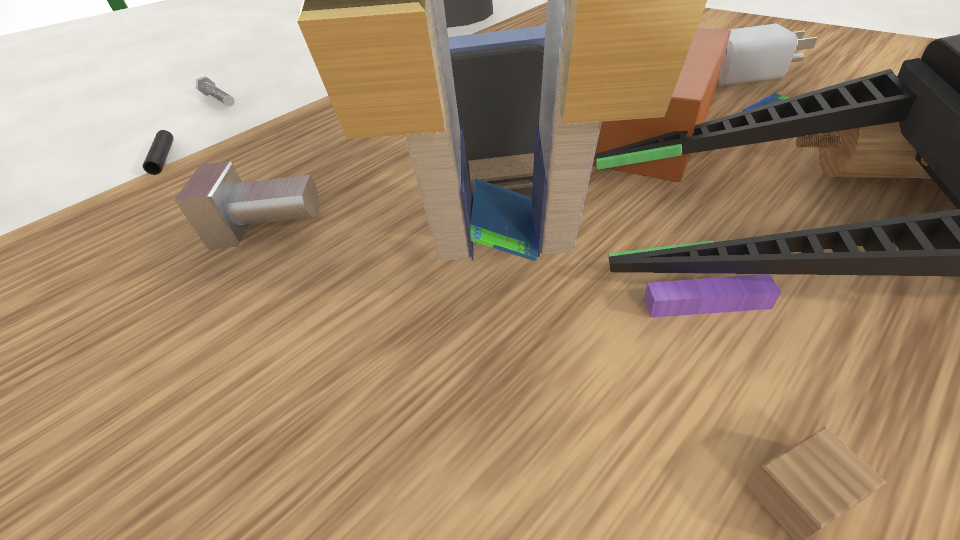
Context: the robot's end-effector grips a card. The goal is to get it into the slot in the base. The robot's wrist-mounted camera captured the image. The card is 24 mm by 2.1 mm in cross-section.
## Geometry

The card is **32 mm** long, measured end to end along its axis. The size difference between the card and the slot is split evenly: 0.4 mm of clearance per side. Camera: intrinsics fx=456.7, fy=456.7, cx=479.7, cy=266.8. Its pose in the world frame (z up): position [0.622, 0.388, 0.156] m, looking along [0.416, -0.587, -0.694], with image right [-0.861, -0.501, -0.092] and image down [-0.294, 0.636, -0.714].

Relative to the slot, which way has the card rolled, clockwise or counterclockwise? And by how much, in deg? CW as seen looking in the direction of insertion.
26° clockwise
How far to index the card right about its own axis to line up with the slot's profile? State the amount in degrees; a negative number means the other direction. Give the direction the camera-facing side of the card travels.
-26
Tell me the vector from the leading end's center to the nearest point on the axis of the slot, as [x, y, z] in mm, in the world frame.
[-1.3, -0.9, 1.5]
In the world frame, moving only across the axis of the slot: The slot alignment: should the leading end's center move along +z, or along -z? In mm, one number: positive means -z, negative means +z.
-1.5
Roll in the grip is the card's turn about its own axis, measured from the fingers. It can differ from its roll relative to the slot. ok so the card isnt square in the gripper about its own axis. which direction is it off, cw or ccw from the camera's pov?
cw
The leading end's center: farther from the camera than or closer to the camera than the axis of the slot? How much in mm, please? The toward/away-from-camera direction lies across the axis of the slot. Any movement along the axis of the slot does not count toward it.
1.3 mm farther
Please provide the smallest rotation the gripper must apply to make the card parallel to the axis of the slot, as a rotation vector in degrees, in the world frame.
[1, 0, 7]
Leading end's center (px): (504, 190)
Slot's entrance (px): (508, 182)
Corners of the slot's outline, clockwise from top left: (474, 183), (541, 175), (541, 182), (475, 189)
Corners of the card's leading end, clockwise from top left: (475, 177), (535, 198), (533, 202), (473, 182)
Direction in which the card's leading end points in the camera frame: [0.06, -0.71, 0.70]
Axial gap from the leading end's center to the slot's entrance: 2.6 mm
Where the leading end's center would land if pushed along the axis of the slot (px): (504, 186)
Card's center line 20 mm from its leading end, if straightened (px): (511, 224)
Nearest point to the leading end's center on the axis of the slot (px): (509, 186)
